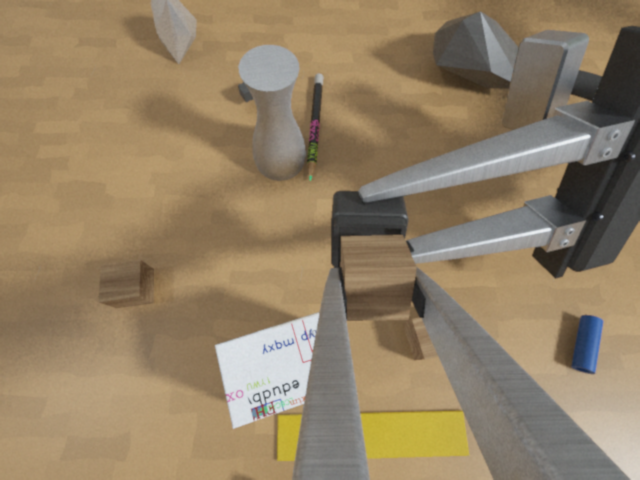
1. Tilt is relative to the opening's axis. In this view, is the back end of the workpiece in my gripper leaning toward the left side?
No
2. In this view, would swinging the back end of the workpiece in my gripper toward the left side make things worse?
No
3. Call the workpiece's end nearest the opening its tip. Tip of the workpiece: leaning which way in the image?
Left
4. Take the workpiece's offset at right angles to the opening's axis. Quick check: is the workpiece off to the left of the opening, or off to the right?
It's off to the right.
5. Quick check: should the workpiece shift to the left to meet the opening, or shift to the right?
It should shift to the left.
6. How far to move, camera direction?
3 mm away from the camera.
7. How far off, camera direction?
3 mm too close to the camera.
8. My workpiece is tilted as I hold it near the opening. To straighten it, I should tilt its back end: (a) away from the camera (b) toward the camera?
a
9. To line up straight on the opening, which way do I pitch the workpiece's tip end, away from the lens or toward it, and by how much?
Toward the lens, 8°
